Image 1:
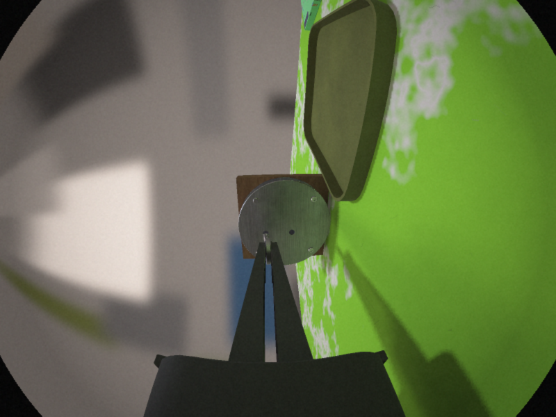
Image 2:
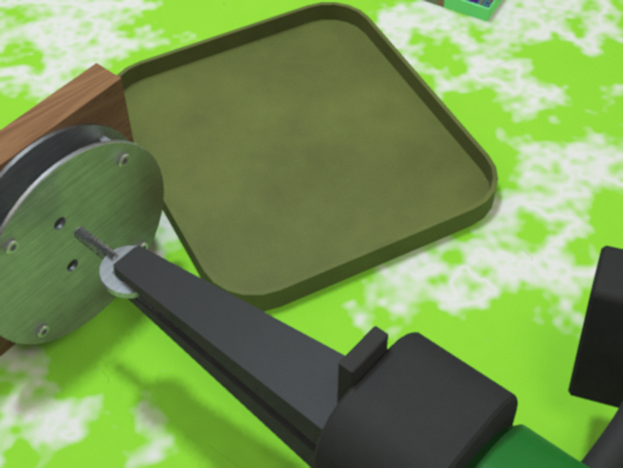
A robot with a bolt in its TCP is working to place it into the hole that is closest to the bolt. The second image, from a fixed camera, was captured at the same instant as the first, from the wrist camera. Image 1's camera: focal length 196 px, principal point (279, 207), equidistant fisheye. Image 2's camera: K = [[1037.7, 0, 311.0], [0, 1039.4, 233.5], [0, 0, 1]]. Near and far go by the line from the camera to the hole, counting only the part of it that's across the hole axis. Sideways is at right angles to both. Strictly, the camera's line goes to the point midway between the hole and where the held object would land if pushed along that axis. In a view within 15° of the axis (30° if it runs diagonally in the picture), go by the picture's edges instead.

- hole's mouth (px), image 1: (265, 233)
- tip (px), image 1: (265, 235)
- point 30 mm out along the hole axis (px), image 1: (265, 247)
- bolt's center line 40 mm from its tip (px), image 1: (268, 257)
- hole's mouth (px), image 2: (59, 223)
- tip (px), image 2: (78, 231)
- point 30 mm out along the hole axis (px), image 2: (109, 260)
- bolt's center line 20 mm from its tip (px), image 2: (112, 258)
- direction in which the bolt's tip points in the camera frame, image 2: [-0.77, -0.53, 0.36]
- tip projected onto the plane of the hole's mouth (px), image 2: (63, 220)
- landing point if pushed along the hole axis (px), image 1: (265, 231)
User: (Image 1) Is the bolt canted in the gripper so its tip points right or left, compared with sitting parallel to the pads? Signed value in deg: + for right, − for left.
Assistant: -4
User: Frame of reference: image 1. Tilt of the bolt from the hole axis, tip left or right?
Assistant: left
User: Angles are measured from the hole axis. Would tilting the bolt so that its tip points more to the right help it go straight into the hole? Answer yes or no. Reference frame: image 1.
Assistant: yes
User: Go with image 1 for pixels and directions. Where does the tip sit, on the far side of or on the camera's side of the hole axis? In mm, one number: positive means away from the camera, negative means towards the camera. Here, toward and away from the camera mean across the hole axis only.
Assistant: -1.9
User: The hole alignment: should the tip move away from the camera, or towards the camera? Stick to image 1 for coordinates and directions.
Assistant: away
